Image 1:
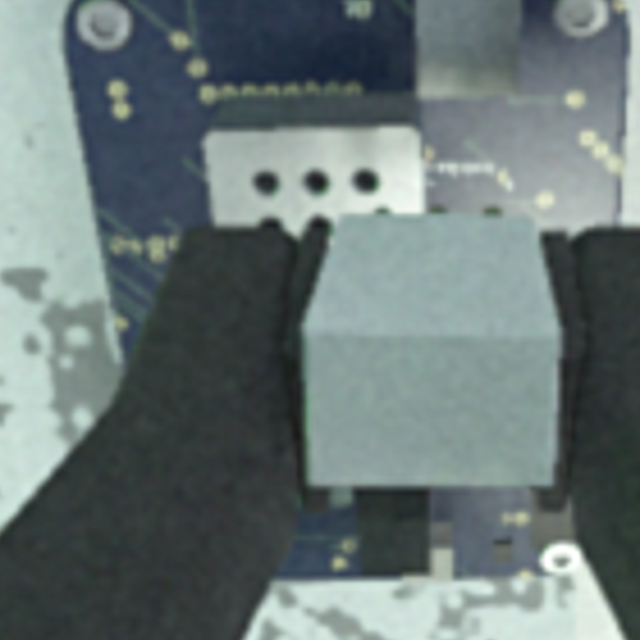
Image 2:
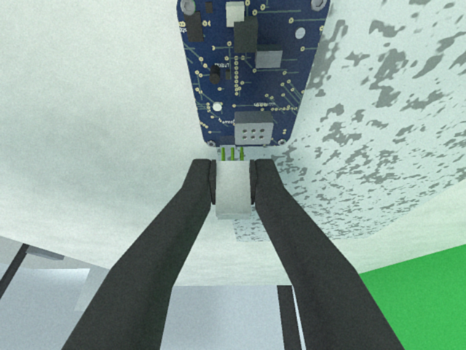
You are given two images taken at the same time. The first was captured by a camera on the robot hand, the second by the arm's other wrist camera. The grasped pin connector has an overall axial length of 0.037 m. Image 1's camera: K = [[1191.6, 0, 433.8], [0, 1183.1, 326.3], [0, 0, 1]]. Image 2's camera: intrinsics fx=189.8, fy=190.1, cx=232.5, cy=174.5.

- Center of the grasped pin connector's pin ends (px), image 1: (437,242)
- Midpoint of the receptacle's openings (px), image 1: (317,205)
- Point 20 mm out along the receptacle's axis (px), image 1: (297,299)
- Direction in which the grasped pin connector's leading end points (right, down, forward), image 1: [0.01, -0.36, 0.93]
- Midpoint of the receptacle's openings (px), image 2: (253,134)
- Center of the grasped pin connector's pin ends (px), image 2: (232,150)
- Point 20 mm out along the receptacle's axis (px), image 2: (255,160)
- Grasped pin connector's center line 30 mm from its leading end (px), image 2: (233,202)
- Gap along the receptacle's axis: 11.5 mm
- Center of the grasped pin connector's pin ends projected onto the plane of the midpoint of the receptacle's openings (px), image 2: (232,136)
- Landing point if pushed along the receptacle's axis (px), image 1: (437,192)

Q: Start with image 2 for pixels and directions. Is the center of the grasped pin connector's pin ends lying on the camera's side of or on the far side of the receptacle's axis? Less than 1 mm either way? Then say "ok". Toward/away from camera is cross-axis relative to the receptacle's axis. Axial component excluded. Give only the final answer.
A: ok

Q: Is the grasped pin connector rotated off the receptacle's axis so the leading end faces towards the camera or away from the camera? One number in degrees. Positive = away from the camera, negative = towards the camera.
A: -9.2

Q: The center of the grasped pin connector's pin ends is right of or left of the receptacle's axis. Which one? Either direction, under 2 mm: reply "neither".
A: Left

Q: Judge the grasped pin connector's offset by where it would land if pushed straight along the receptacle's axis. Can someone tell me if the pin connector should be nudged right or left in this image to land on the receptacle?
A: It should be nudged right.
